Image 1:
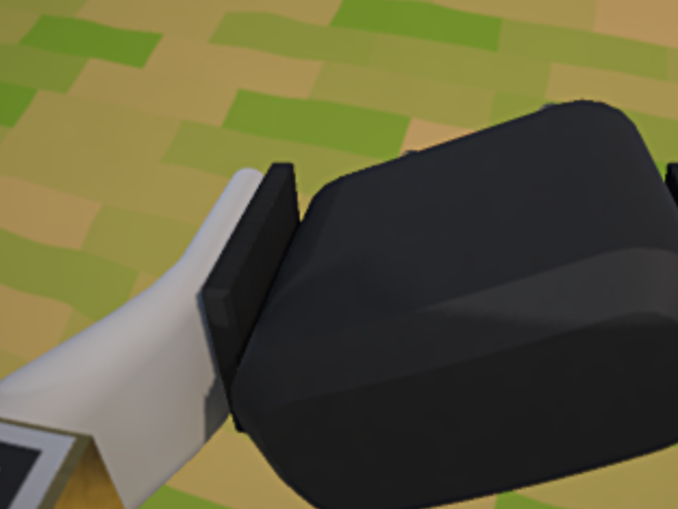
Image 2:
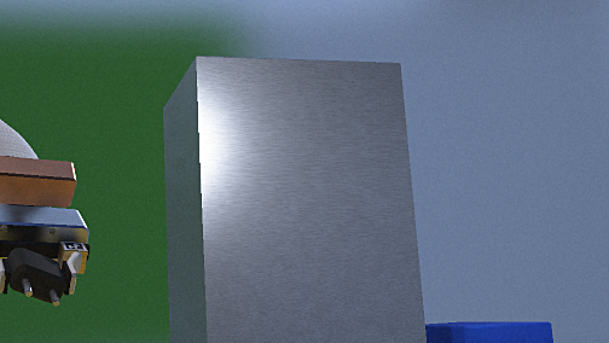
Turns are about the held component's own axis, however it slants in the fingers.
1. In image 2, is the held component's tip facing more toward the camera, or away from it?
toward

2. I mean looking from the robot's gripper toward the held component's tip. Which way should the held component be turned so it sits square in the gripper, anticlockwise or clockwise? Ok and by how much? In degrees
clockwise, 20°

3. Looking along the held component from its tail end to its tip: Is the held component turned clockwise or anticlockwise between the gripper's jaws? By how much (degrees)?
anticlockwise, 20°

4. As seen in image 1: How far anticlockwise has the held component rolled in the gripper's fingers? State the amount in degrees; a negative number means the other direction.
20

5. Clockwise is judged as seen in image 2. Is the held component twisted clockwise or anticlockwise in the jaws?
clockwise
